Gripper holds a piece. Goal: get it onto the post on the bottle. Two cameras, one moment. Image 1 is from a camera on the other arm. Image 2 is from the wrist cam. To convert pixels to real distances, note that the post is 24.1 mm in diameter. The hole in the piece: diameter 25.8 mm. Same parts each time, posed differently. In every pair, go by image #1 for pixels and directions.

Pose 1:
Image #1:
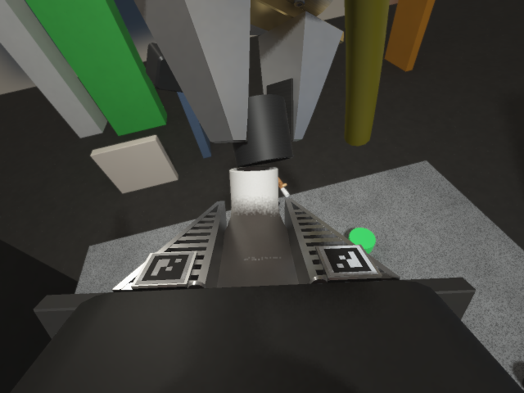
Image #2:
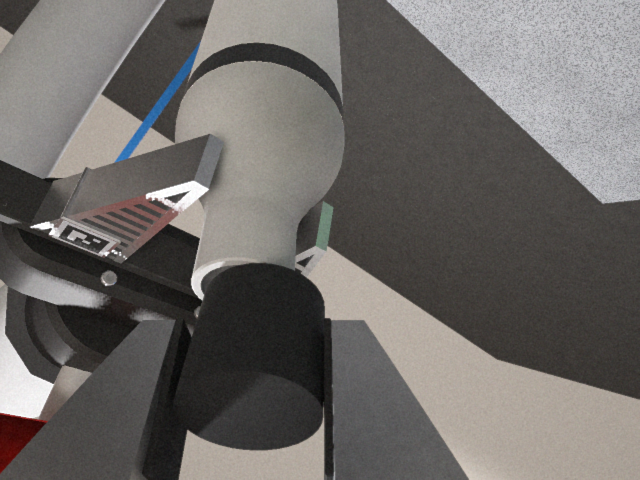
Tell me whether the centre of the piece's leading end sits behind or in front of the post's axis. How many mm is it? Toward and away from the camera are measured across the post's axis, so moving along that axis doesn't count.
1 mm behind
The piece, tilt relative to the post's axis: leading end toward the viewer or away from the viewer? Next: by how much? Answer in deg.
7 deg toward
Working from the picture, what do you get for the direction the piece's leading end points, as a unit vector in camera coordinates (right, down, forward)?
[0.17, 0.98, 0.10]

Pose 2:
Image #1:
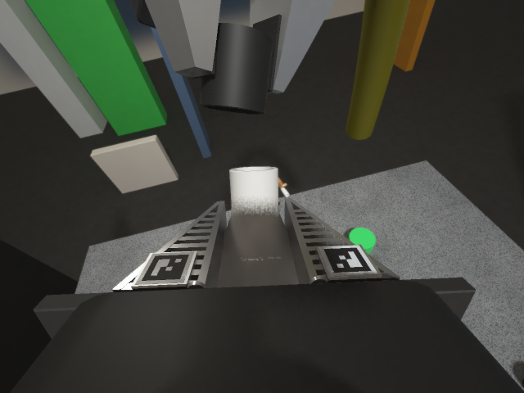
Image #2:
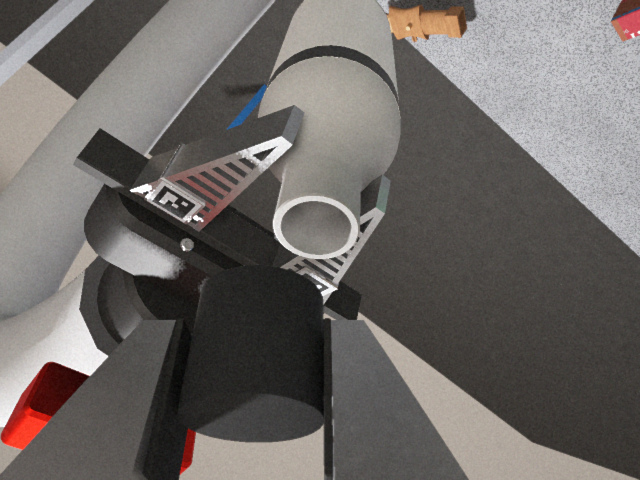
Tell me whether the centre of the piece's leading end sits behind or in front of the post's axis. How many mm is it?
6 mm in front
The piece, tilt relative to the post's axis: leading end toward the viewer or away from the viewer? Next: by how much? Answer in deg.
3 deg away
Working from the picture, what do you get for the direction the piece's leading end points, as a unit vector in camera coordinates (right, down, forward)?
[-0.11, 0.95, 0.28]

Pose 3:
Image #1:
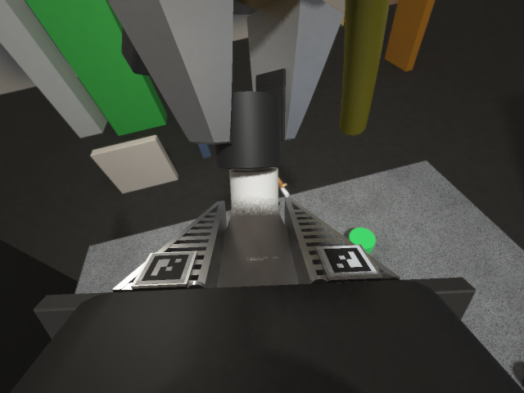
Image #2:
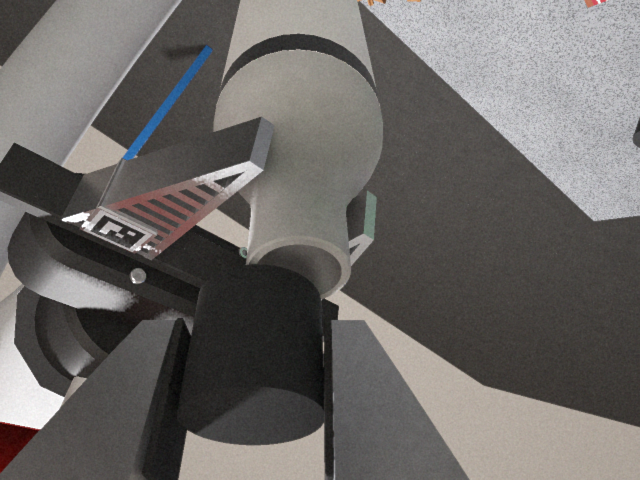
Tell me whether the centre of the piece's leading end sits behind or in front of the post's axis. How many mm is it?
11 mm in front
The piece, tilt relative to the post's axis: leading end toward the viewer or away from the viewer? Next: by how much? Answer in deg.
0 deg
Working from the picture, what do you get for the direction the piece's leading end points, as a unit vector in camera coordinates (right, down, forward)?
[0.03, 0.97, 0.23]

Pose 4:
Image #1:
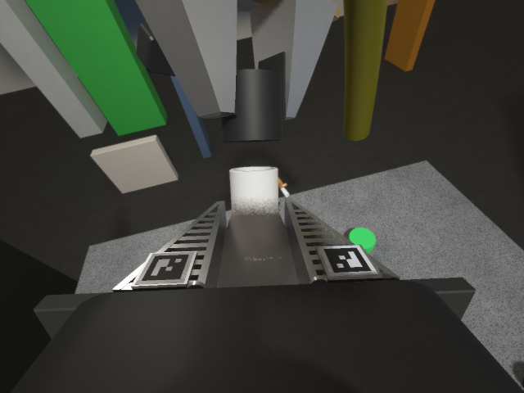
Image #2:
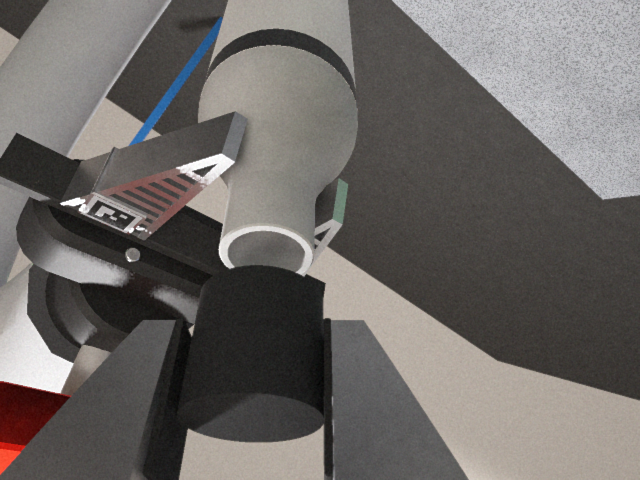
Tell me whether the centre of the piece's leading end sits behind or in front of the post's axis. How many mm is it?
0 mm
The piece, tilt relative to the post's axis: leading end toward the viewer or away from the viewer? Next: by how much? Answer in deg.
0 deg
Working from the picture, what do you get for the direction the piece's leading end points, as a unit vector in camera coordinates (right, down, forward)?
[0.03, 0.97, 0.23]

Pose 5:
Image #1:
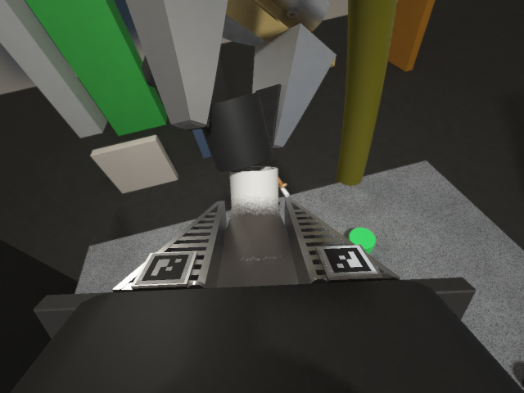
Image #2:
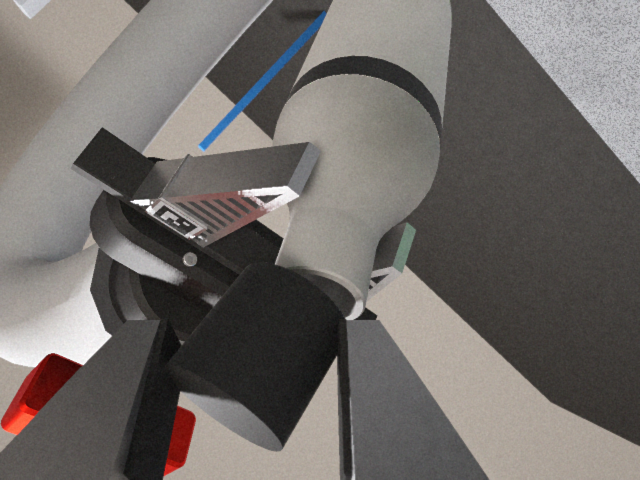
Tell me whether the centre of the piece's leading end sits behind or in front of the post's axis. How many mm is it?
1 mm in front
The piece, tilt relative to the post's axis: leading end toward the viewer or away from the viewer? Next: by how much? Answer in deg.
11 deg away
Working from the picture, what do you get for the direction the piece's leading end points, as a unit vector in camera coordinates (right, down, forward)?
[0.24, 0.88, 0.42]

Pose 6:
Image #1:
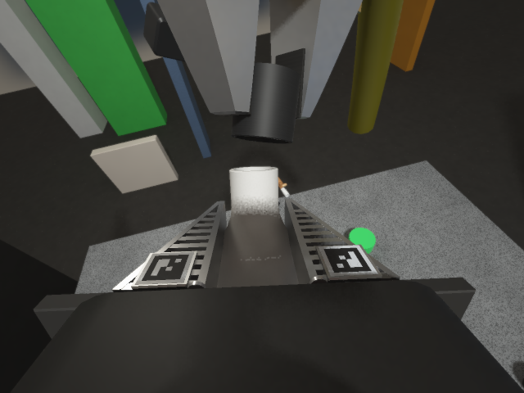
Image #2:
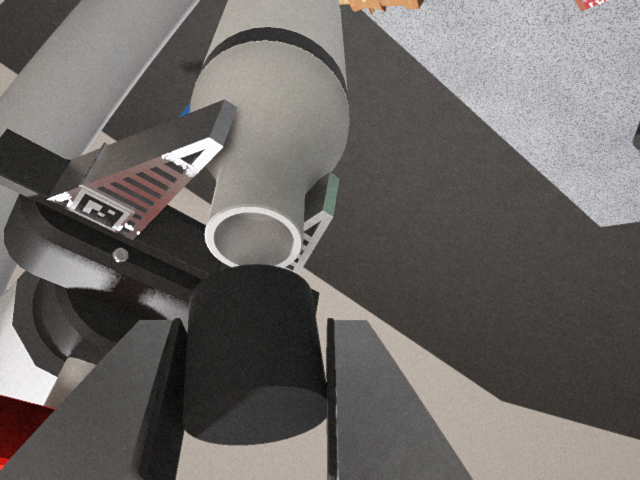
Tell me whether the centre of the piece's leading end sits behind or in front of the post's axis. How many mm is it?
4 mm in front
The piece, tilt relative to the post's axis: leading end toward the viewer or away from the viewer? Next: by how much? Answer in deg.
3 deg toward
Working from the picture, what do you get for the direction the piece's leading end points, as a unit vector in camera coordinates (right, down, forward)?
[-0.10, 0.98, 0.17]
